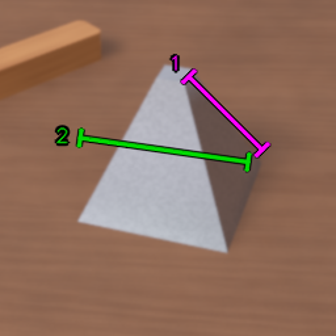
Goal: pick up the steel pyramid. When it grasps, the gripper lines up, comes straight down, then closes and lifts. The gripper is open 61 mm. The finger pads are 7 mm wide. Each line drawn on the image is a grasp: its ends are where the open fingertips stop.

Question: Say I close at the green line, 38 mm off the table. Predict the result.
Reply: The fingers miss it, and close on air.
